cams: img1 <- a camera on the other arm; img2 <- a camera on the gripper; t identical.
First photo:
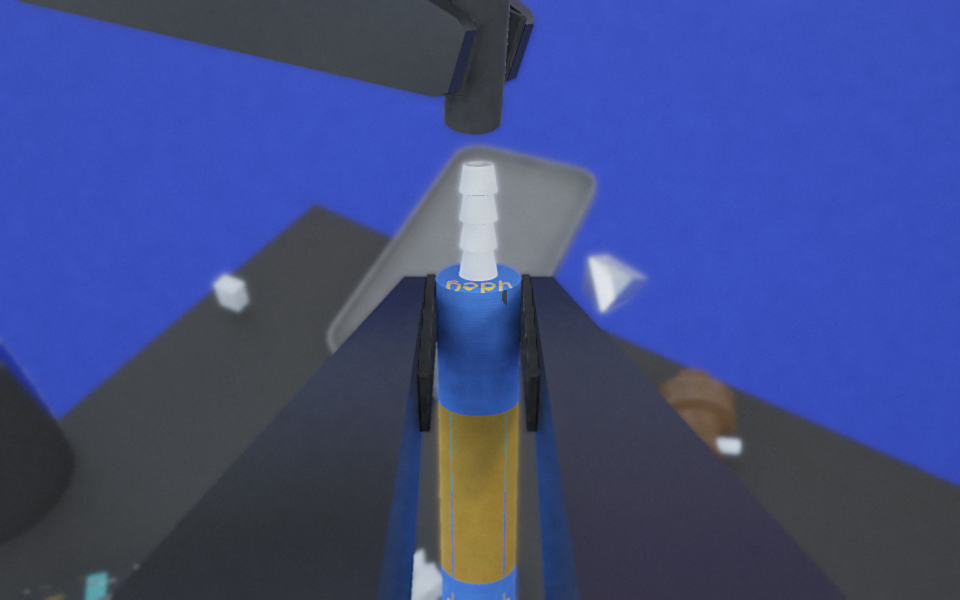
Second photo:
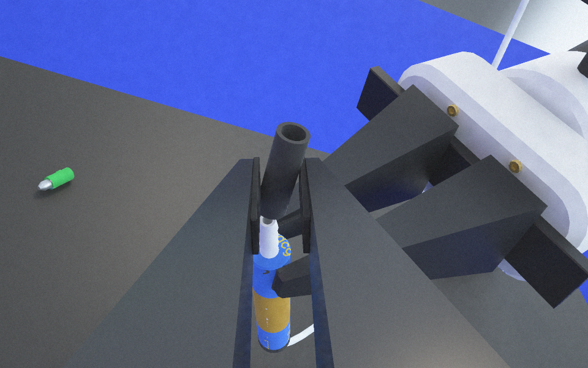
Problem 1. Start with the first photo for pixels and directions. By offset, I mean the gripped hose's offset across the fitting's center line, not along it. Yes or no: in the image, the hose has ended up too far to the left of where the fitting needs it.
Yes
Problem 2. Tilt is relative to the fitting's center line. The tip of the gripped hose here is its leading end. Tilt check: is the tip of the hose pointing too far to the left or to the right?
left
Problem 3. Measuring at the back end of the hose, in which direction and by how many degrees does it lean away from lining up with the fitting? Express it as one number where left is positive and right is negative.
-3°
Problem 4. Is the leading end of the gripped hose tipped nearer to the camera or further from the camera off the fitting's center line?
further
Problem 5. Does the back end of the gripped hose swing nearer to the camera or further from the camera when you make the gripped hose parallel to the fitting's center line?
further
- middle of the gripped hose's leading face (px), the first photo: (472,122)
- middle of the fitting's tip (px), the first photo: (478,163)
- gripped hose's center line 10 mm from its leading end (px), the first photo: (475,59)
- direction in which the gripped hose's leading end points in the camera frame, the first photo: [-0.05, 0.78, 0.62]
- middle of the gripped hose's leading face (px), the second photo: (270,208)
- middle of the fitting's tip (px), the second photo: (267,219)
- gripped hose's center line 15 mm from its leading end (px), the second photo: (282,169)
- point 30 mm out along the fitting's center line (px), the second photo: (264,155)
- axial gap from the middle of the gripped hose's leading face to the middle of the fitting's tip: 6 mm
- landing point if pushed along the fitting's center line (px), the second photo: (271,220)
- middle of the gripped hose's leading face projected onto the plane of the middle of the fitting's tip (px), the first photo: (472,164)
